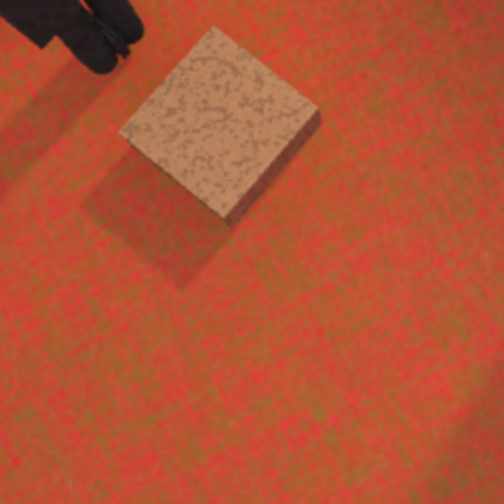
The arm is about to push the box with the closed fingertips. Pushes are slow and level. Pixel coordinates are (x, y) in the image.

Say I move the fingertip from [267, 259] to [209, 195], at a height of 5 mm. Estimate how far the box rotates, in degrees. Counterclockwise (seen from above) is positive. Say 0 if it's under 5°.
-20
